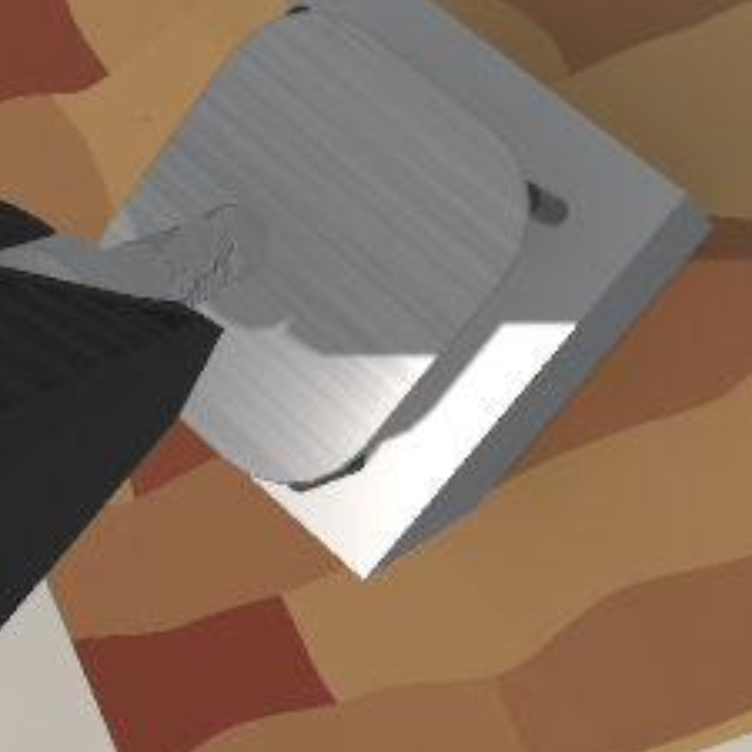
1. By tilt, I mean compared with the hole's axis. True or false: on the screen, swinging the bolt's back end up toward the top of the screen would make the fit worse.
False

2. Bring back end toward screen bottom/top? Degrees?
Toward screen top, 10.8°

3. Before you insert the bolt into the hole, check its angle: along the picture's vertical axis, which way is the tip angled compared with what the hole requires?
Up

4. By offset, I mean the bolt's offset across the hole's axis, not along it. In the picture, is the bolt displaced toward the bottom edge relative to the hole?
Yes

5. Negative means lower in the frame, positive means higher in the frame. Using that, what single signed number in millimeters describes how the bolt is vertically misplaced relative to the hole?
-2.4 mm
